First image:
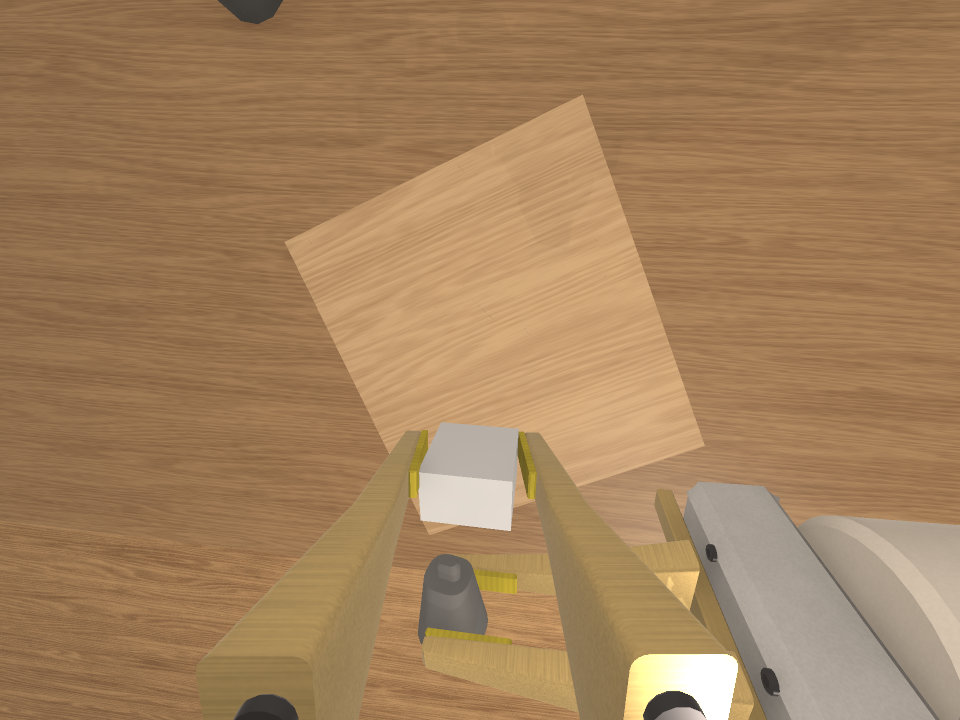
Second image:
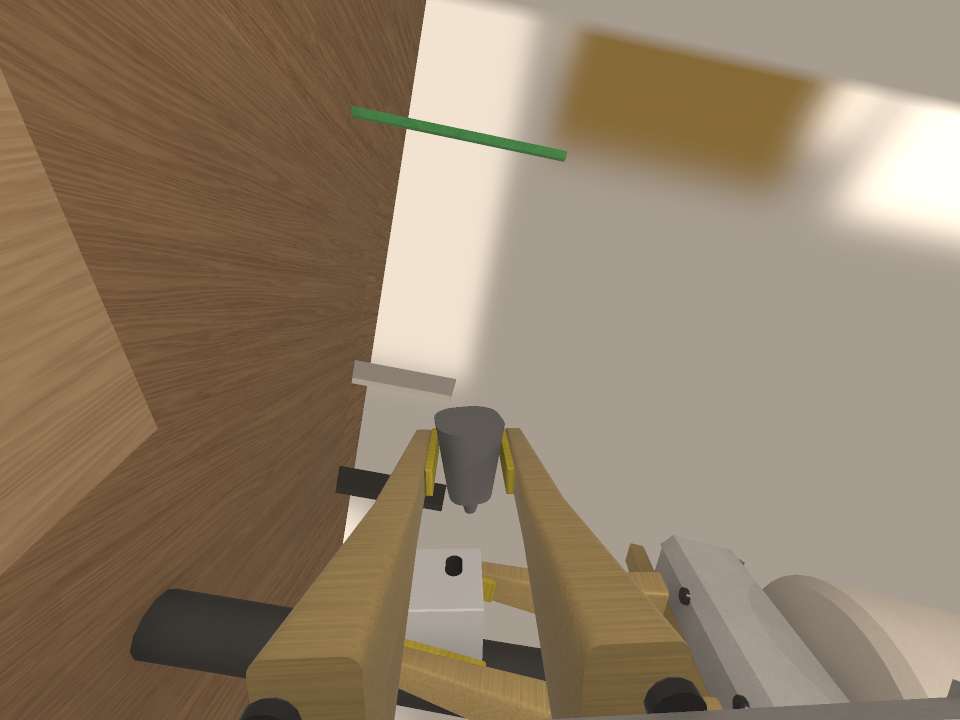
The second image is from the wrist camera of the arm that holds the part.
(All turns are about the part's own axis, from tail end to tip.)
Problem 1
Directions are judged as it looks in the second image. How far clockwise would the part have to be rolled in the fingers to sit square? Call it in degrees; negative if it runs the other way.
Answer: 11
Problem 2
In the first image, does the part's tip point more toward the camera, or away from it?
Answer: Toward
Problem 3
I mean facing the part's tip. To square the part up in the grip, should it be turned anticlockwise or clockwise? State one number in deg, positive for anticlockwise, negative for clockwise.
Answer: 11
